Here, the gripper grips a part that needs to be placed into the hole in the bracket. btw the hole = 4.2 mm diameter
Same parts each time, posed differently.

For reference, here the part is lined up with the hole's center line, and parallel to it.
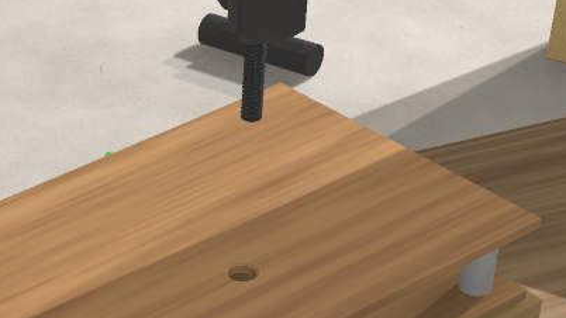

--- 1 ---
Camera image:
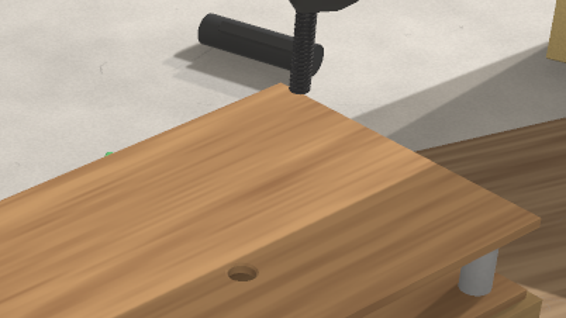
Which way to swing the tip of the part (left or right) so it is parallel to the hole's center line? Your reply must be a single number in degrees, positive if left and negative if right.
0
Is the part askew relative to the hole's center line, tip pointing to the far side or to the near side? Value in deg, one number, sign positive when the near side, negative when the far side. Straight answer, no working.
1
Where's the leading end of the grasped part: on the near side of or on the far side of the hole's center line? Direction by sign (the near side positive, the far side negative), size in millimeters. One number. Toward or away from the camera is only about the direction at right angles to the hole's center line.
-4

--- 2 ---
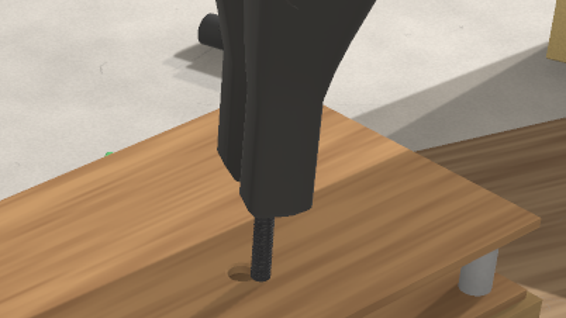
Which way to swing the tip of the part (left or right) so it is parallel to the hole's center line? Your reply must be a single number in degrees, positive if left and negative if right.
0
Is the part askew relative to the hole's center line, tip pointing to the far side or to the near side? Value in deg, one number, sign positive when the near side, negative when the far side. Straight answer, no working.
0
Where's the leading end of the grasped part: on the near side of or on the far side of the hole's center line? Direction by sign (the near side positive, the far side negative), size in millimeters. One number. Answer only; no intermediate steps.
1

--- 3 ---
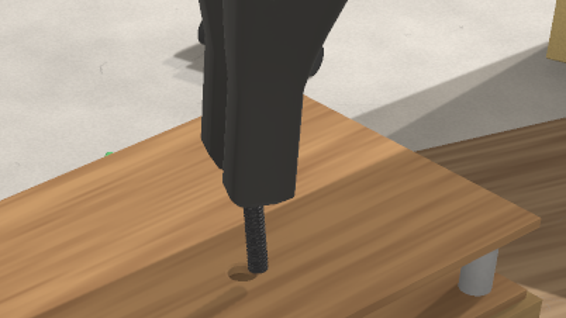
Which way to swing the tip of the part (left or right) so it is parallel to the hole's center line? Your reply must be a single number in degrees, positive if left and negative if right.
7
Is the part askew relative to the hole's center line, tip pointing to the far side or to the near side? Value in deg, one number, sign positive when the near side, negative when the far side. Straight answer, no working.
2
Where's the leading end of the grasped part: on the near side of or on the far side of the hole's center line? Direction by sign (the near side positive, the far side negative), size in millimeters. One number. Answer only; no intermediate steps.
2

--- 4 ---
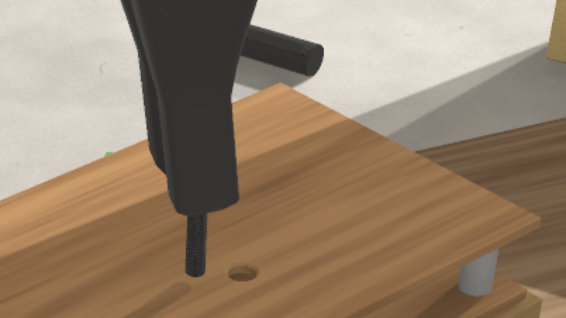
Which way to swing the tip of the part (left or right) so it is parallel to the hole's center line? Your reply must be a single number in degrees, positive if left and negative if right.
0
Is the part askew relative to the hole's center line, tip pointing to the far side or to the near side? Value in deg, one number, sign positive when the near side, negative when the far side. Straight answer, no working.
0
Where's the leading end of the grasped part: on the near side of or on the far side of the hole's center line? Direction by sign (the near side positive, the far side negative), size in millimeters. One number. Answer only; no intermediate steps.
2

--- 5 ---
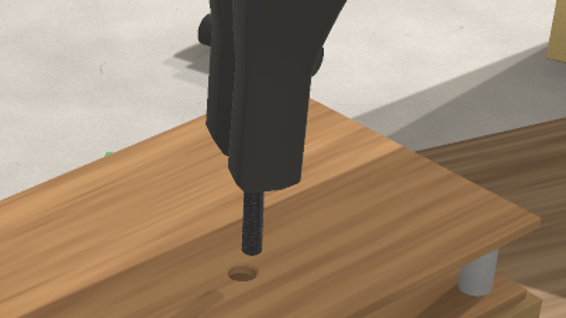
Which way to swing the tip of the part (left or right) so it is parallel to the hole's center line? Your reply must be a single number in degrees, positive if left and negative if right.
1
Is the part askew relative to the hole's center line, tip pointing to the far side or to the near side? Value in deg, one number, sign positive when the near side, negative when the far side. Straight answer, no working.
-1
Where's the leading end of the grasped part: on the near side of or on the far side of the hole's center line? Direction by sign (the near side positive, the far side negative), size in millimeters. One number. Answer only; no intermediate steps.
0

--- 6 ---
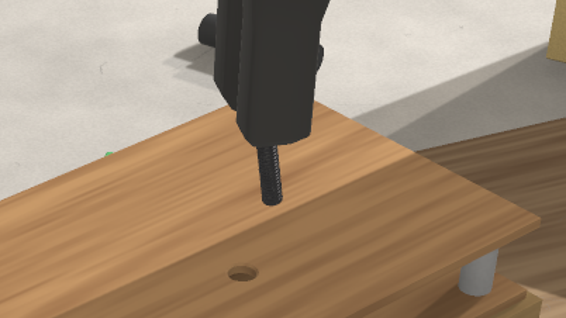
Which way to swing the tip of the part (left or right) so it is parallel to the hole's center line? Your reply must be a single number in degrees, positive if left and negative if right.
8
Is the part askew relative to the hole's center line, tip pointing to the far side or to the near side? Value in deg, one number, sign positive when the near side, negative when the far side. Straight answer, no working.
-8
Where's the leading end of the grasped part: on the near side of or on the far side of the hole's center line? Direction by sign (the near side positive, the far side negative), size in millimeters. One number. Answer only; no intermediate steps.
-2
